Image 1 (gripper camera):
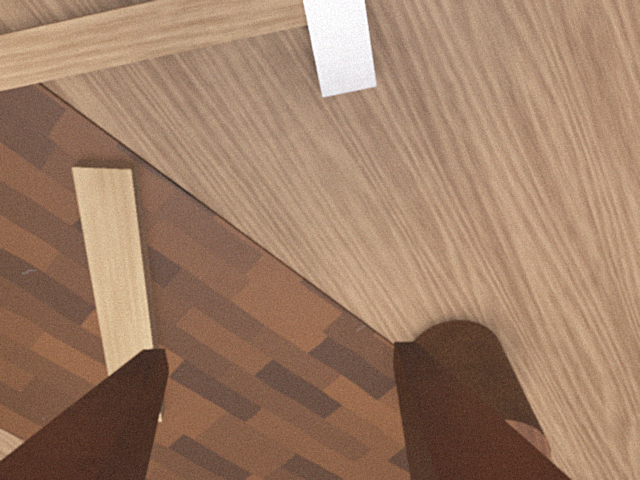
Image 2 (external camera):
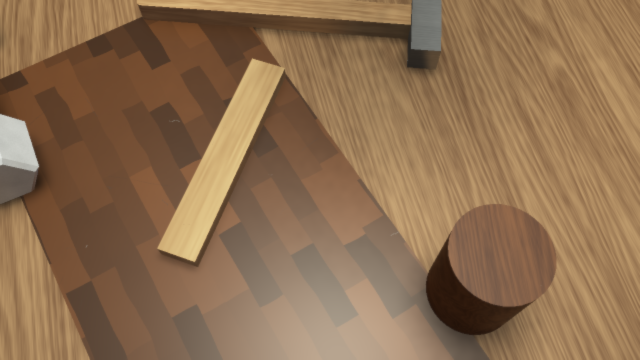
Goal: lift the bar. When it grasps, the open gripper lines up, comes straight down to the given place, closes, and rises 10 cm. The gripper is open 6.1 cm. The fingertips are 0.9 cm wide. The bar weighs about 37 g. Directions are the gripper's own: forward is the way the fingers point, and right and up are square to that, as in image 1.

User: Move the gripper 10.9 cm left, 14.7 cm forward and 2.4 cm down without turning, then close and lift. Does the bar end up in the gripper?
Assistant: Yes
